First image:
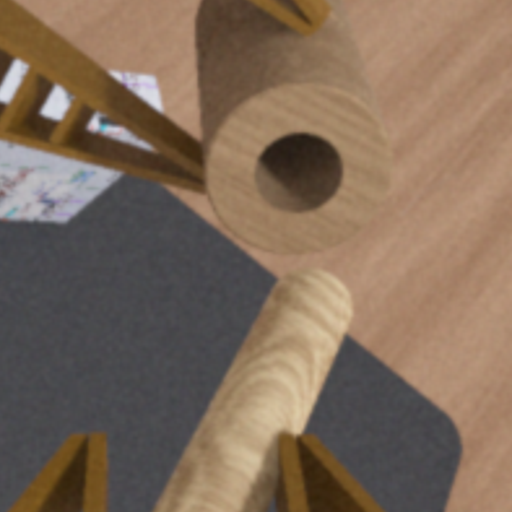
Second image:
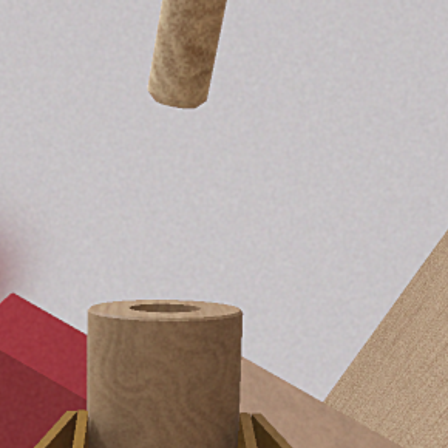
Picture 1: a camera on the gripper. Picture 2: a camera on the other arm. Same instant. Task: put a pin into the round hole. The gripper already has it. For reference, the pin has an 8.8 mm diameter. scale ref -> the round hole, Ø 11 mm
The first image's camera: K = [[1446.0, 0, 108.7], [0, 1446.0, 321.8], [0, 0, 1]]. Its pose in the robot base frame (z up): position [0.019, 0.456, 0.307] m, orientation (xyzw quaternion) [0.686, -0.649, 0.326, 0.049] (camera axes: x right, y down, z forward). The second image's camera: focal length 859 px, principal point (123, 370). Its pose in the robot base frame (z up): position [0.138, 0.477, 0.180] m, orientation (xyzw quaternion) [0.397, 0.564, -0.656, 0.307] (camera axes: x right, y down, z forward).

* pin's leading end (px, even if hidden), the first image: (314, 299)
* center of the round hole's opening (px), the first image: (298, 173)
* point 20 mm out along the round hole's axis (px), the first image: (313, 249)
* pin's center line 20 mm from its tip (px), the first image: (265, 399)
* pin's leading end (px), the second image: (175, 103)
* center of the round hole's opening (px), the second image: (165, 308)
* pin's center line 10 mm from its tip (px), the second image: (188, 30)
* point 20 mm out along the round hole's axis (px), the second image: (167, 173)
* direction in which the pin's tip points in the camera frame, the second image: [-0.16, 0.87, 0.46]
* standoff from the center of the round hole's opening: 30 mm
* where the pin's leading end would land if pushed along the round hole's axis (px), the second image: (171, 308)
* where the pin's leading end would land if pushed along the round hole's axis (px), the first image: (291, 178)

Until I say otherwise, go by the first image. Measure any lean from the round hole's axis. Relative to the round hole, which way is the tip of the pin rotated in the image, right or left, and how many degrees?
Right, 18 degrees

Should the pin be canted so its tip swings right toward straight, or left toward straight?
Left

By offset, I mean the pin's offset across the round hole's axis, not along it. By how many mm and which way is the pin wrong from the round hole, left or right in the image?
1 mm left

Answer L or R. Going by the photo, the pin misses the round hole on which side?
L

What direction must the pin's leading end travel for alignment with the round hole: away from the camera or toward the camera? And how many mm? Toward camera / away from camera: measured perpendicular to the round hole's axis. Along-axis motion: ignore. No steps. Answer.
0 mm
